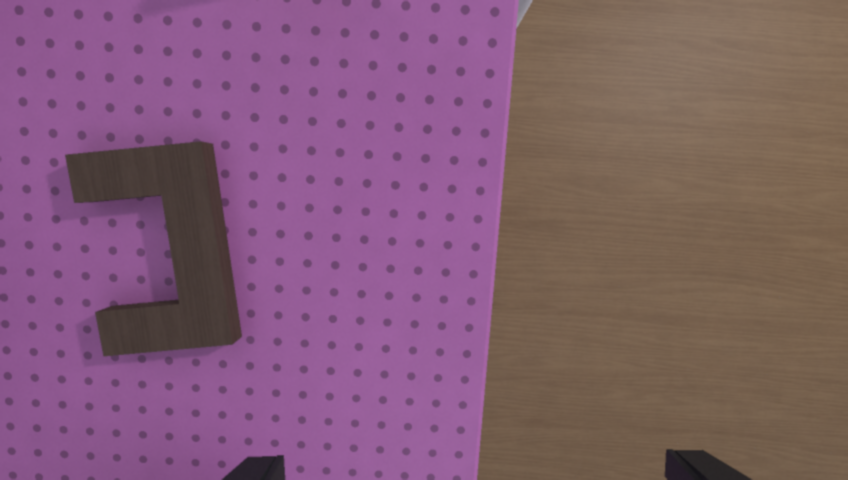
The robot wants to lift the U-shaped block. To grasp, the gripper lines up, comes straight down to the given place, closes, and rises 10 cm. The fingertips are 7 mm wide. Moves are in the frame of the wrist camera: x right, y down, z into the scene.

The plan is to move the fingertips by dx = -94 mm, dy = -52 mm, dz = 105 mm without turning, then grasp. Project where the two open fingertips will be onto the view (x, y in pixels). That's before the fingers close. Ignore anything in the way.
(154, 237) and (335, 234)

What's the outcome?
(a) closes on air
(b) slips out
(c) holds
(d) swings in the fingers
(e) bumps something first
c

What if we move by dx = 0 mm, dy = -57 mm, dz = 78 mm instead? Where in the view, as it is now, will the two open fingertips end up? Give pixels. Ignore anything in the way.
(347, 224) and (556, 220)

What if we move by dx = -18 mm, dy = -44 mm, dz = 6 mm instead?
(215, 266) and (572, 260)

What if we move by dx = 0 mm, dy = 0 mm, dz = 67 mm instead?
(341, 374) and (566, 371)

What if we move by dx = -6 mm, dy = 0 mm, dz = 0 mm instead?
(260, 466) and (639, 461)

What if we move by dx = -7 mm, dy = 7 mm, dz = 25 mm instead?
(287, 445) and (587, 441)
